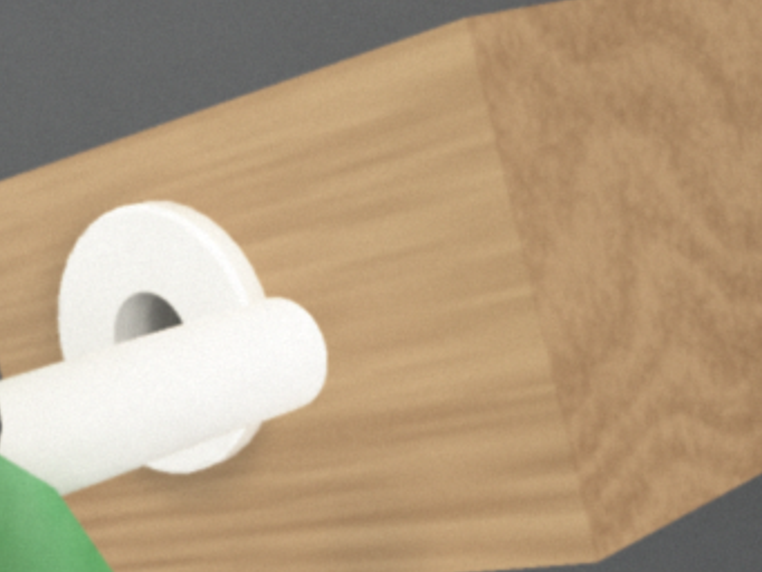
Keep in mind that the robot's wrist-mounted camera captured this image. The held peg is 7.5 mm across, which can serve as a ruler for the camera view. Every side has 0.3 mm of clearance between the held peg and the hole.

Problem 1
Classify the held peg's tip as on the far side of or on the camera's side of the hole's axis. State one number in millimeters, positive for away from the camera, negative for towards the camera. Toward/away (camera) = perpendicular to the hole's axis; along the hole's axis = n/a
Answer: -21.6
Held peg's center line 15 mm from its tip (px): x=124, y=406
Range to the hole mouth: 15.0 cm
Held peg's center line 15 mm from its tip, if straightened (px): x=124, y=406
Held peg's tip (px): x=281, y=353
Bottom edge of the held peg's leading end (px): x=298, y=407
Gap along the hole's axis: 10.1 mm
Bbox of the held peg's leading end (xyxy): [238, 298, 326, 408]
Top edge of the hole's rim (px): x=135, y=293
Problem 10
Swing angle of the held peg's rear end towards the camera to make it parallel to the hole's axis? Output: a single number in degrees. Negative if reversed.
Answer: 0.0
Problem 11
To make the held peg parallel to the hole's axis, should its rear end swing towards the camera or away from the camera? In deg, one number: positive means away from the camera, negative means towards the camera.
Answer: 0.0
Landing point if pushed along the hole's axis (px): x=374, y=322
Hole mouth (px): x=150, y=342
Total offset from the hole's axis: 21.9 mm
